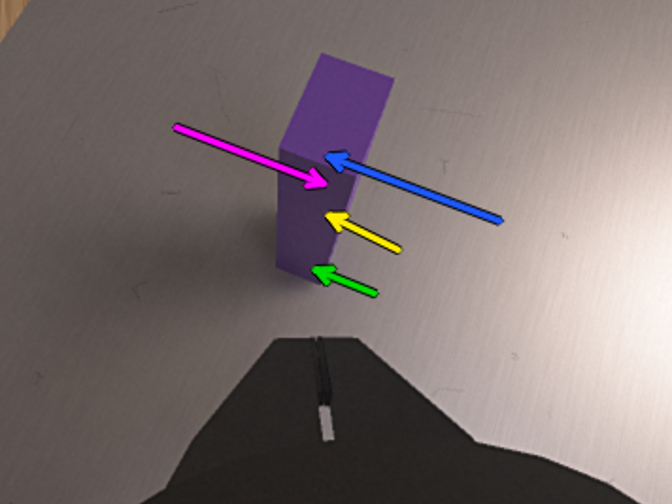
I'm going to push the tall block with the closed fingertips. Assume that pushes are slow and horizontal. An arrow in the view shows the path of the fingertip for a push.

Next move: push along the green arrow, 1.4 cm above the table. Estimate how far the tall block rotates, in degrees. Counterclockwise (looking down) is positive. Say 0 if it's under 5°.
-25
